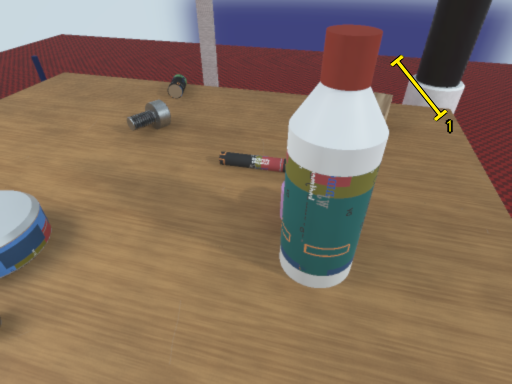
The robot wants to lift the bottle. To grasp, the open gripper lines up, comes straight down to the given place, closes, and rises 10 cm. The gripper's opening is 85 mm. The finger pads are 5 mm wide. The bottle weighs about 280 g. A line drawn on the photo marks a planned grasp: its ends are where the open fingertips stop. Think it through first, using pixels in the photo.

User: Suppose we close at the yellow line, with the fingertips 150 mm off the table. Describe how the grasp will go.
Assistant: Open fingertips: (440, 115) and (396, 60)
Way in: clear.
Between the pads: nothing. They close 21 mm to the side of it.
Answer: The fingers miss it, and close on air.
